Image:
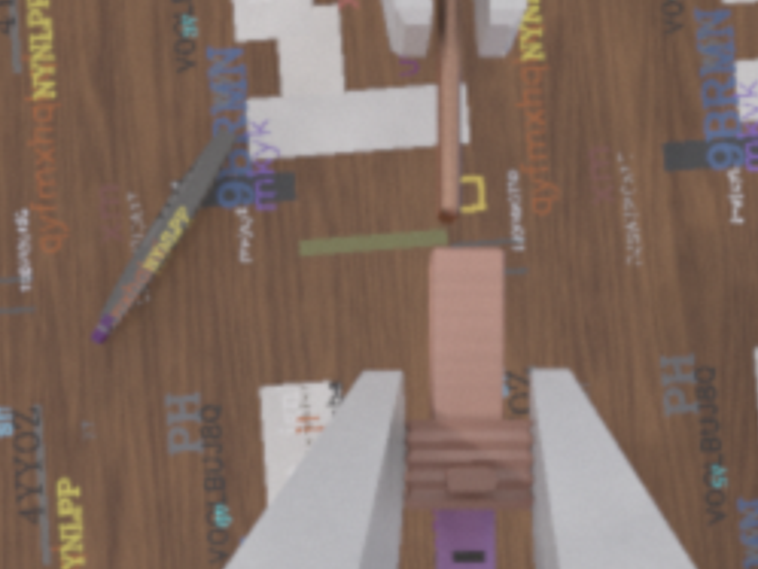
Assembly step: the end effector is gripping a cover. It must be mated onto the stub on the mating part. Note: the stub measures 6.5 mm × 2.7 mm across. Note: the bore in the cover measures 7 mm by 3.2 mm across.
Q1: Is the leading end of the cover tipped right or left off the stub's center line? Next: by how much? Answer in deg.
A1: 0.0°

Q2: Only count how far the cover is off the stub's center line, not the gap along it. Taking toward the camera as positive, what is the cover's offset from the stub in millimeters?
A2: 9 mm

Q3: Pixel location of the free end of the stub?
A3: [449, 219]

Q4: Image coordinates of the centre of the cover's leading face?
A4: [464, 258]

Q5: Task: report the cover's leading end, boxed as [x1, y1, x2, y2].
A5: [428, 247, 503, 267]

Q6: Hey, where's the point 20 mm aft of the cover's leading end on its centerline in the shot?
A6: [465, 432]

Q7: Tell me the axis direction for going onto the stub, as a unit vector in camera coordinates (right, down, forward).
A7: [0.00, -1.00, 0.09]

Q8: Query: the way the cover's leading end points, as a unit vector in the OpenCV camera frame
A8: [0.00, -1.00, 0.09]

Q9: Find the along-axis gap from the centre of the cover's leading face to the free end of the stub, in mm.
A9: 7 mm

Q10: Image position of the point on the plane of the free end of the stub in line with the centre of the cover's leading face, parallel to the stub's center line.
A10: [464, 202]

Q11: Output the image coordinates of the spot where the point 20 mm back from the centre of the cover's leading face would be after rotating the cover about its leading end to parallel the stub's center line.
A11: [465, 432]
